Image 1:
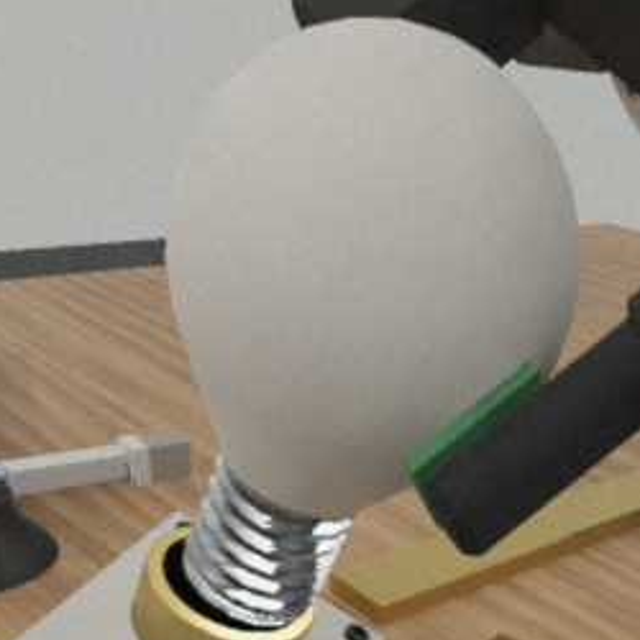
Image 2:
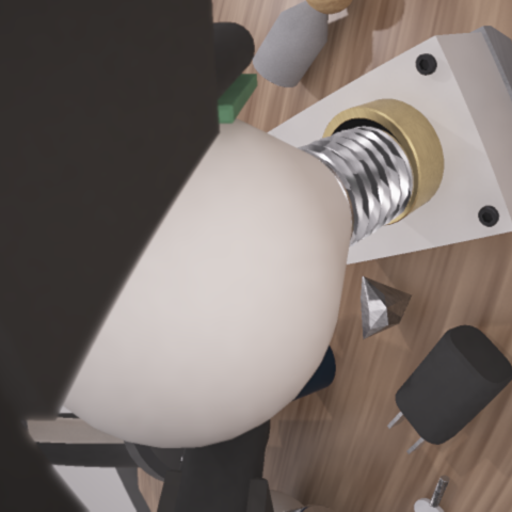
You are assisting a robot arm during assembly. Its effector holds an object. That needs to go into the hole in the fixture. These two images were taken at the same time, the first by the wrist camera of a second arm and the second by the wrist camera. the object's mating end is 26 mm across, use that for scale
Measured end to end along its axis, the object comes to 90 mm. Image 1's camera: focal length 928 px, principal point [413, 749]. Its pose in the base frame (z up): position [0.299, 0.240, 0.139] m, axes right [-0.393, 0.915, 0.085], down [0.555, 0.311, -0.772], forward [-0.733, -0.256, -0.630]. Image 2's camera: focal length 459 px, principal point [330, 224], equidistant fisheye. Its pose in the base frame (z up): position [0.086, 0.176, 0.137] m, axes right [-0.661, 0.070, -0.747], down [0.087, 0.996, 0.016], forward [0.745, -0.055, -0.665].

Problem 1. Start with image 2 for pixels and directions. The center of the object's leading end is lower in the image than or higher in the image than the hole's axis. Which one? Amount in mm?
1.9 mm lower
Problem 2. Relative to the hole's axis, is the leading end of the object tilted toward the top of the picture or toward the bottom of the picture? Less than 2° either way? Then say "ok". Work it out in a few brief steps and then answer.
Leading end at [373, 172]
50 mm back along its center line: [217, 253]
If it were straight, that would be at [217, 253]
The difference has a component of 0.0 px toward the bottom of the picture
At about 5.35 px/mm, that's 0.0 / 5.35 = 0.0 mm
Its rear end leans asin(0.0 / 50) = 0° that way
Answer: ok
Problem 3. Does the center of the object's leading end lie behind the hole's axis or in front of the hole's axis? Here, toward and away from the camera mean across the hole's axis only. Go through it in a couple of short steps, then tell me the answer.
Image 2: leading end at [373, 172], hole at [365, 168]
Image 1: leading end at [247, 581], hole at [234, 582]
Let g be the gap along the axis, d the offset away from image 2's camera, and s the offset downward in image 2
s ≈ 1.9 mm
In image 2 it looks -1.4 mm out along the axis: 0.66 g + 0.75 d - 0.01 s = -1.4
In image 1 it looks 1.1 mm out along the axis: 0.8 g - 0.59 d - 0.1 s = 1.1
Solving: g = 0.2 mm, d = -2.0 mm
Answer: in front
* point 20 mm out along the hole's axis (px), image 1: [269, 496]
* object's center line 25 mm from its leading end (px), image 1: [292, 472]
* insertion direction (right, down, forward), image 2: [0.64, -0.37, 0.67]
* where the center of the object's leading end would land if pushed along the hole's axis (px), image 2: [374, 172]
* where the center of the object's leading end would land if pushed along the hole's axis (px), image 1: [247, 582]
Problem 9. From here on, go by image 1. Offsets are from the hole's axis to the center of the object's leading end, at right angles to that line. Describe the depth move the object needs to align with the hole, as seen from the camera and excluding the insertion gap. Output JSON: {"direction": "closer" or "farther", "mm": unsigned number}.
{"direction": "closer", "mm": 1.6}
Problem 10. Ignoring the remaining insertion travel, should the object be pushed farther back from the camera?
No.
